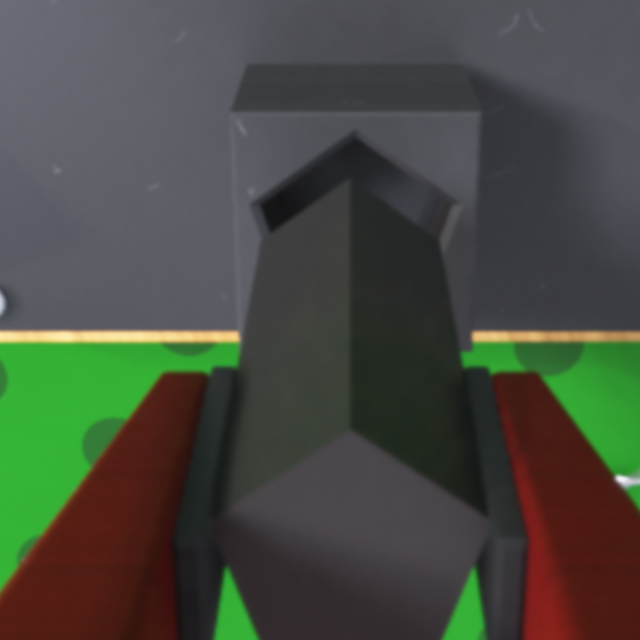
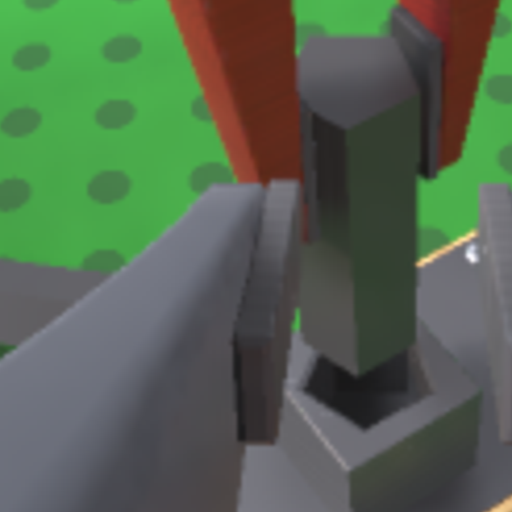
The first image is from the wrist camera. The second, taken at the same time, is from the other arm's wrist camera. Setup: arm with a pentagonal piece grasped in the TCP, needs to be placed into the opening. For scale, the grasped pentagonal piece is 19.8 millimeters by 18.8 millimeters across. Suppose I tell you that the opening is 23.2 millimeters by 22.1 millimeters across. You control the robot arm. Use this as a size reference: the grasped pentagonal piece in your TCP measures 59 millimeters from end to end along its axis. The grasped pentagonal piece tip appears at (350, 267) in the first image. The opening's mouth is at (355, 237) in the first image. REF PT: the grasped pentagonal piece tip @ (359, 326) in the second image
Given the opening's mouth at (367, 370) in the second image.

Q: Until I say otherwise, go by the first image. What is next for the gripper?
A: It's lined up and straight, so push it straight in.

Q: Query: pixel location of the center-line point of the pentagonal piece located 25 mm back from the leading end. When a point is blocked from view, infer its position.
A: (350, 360)

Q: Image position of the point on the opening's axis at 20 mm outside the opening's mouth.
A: (356, 298)

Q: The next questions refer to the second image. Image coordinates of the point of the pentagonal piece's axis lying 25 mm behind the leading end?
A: (355, 234)

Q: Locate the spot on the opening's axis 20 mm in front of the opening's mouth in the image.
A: (365, 304)

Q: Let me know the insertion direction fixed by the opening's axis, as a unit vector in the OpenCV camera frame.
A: [-0.03, 0.61, 0.79]

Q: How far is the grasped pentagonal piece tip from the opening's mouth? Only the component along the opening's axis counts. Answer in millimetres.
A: 13.1 mm

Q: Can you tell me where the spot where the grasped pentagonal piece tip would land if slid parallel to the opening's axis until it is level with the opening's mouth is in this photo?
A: (361, 368)

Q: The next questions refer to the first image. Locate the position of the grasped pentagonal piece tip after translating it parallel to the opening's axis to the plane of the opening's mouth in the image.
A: (350, 230)
